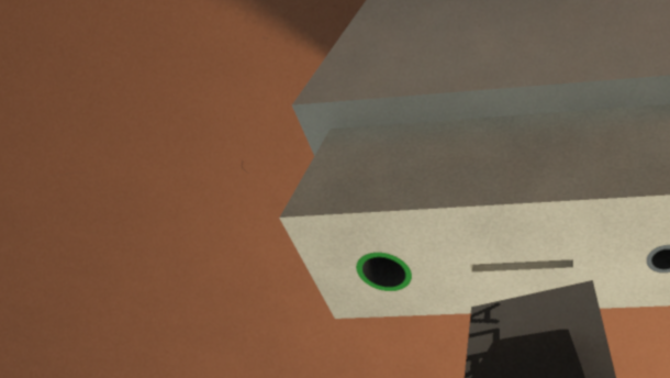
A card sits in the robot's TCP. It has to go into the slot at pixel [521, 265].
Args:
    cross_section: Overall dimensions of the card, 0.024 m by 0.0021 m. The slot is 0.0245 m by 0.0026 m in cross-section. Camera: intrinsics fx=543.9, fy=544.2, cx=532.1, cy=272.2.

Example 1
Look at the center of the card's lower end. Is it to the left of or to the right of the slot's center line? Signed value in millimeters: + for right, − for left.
2.8

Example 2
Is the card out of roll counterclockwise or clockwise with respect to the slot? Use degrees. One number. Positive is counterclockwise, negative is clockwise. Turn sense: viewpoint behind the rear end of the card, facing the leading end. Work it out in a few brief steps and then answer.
Across its leading end, its midline runs from [472, 310] to [593, 283]
Matched to the slot, that would run from [470, 303] to [594, 290]
So it's rolled about 8° counterclockwise
Answer: 8

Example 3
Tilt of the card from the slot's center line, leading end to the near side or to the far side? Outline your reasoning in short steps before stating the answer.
Leading end at [532, 297]
10 mm back along its center line: [534, 329]
If it were straight, that would be at [530, 338]
The difference has a component of 8.0 px to the near side
At about 3.5 px/mm, that's 8.0 / 3.5 = 2.3 mm
Its rear end leans asin(2.3 / 10) = 13° that way, so its leading end points to the far side
Answer: Far side

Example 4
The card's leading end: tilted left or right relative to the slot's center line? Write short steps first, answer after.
Leading end at [532, 297]
10 mm back along its center line: [534, 329]
If it were straight, that would be at [530, 338]
The difference has a component of 3.4 px right
At about 5.6 px/mm, that's 3.4 / 5.6 = 0.6 mm
Its rear end leans asin(0.6 / 10) = 3° that way, so its leading end points left
Answer: Left

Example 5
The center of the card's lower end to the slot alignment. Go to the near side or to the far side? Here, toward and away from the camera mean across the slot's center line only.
Far side
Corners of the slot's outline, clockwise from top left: [469, 264], [573, 259], [573, 267], [471, 272]
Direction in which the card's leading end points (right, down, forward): [-0.04, -0.53, 0.85]
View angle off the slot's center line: 45°
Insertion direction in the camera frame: [0.04, -0.71, 0.71]
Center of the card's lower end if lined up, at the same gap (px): [516, 337]
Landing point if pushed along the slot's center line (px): [536, 225]
